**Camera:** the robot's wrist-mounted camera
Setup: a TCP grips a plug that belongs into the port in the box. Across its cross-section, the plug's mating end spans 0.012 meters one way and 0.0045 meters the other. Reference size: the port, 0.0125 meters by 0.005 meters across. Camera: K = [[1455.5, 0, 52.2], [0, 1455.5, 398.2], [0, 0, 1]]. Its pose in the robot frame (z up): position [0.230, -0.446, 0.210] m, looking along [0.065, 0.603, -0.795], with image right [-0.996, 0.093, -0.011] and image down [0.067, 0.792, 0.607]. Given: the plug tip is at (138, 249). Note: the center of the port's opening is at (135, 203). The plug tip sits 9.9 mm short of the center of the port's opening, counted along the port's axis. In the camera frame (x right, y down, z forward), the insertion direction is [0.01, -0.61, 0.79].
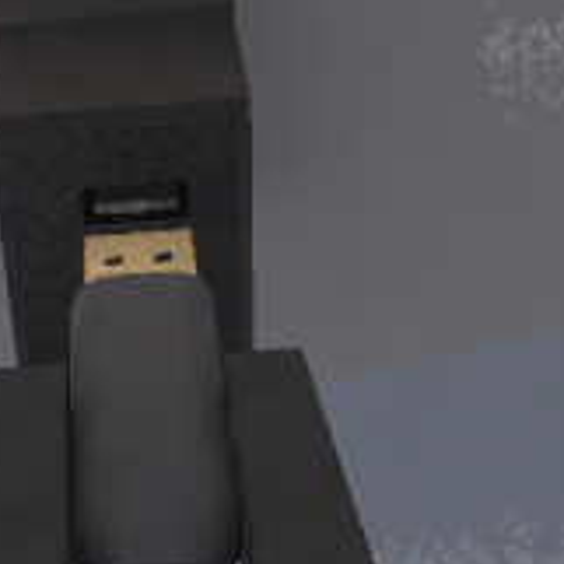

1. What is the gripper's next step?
It's lined up and straight, so push it straight in.
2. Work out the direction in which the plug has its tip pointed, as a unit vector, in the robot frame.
[0.00, 0.00, -1.00]
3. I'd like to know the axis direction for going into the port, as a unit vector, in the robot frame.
[0.00, 0.00, -1.00]
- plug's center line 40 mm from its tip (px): (153, 482)
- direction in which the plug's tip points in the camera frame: [0.01, -0.61, 0.79]
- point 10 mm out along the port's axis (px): (138, 248)
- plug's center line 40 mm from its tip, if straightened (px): (154, 482)
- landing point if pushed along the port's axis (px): (135, 205)
